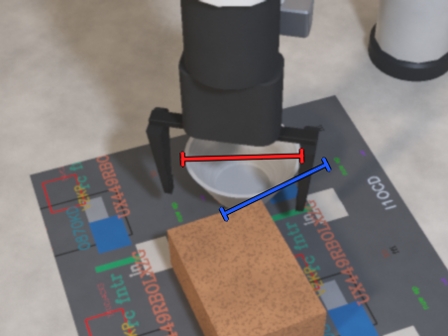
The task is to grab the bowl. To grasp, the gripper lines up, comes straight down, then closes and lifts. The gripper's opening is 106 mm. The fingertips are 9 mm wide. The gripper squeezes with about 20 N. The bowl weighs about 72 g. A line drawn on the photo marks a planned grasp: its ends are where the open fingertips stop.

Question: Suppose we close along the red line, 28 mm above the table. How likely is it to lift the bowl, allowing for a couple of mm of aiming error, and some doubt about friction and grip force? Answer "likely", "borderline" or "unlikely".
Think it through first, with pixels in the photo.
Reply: Open fingertips: (182, 159) and (301, 155)
Way in: clear.
The fingers overlap it by 15 mm from their tips.
Width at the pads: 100 mm
Once gripped, the pads press on it about 10° from head-on.
Weight: about 72 g
Center of mass: (242, 172), 10 mm horizontally from the middle of where it's gripped
The pads can hold that.
Answer: likely
